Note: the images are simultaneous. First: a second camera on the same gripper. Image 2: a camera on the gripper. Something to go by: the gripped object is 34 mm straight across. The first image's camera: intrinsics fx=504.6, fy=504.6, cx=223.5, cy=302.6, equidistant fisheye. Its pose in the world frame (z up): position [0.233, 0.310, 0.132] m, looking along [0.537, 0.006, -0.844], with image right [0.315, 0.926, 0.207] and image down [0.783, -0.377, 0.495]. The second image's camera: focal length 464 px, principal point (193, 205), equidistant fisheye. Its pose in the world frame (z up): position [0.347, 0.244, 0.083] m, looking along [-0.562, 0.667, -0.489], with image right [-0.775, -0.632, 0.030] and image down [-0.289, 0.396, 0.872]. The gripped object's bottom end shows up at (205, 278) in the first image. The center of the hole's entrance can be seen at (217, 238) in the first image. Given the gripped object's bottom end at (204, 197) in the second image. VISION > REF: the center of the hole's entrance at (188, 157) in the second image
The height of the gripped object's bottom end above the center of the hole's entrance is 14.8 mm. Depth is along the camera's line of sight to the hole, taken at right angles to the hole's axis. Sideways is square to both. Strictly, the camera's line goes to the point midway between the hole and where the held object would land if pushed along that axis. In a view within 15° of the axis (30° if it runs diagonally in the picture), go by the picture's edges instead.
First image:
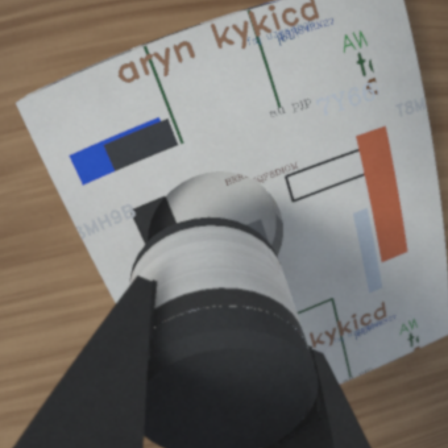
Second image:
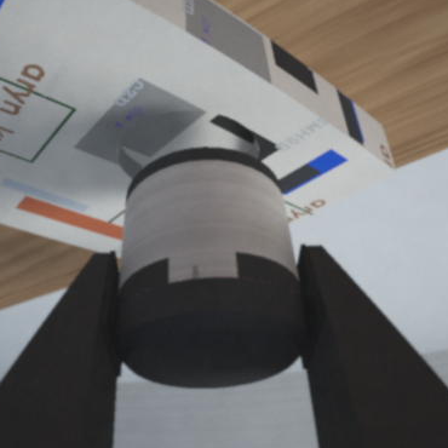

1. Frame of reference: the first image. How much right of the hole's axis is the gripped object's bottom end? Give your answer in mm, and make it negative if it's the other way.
-6.4
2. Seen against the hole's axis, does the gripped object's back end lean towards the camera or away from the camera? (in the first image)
away
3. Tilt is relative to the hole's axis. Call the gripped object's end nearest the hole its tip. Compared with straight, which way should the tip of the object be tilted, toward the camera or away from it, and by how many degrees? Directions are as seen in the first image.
Away from the camera, 6.4°
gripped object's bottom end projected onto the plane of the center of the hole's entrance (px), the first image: (195, 251)
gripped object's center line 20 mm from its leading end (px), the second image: (208, 275)
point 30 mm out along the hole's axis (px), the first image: (246, 296)
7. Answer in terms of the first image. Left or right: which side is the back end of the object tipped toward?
Left
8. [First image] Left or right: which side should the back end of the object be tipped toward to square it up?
Right
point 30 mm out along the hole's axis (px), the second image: (191, 271)
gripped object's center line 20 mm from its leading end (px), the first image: (213, 338)
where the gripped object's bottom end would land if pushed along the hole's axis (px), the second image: (201, 143)
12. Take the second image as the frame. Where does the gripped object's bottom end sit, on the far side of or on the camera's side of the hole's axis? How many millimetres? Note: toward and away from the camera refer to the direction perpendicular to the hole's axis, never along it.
5.5 mm to the camera's side
